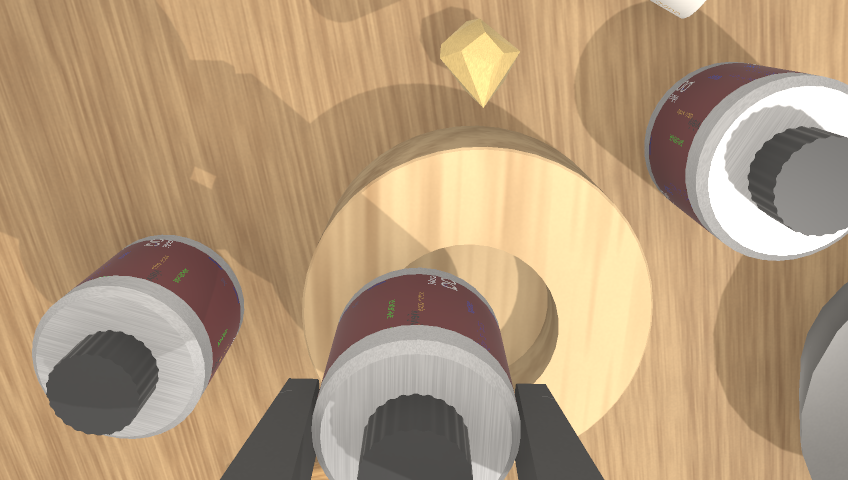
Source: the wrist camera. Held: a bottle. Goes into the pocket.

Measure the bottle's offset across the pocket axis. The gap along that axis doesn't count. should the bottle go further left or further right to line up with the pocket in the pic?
further right
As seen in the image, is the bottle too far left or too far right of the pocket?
Too far left
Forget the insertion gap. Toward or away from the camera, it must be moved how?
Toward the camera
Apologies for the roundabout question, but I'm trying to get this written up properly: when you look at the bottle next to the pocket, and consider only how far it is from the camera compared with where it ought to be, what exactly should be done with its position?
Move it closer to the camera
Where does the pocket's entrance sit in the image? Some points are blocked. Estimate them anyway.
[467, 331]
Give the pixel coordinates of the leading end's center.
[418, 341]
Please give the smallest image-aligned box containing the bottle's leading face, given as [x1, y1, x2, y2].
[345, 272, 492, 405]
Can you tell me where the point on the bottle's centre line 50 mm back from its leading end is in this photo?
[415, 463]
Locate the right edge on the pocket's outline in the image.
[558, 326]
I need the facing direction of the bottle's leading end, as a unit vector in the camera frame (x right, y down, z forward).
[0.00, -0.32, 0.95]
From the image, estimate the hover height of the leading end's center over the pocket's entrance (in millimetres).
0 mm
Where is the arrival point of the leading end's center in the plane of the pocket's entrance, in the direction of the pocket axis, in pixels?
[418, 341]
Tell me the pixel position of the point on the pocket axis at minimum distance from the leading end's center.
[467, 331]
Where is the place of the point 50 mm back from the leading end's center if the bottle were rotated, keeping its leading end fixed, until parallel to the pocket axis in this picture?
[415, 463]
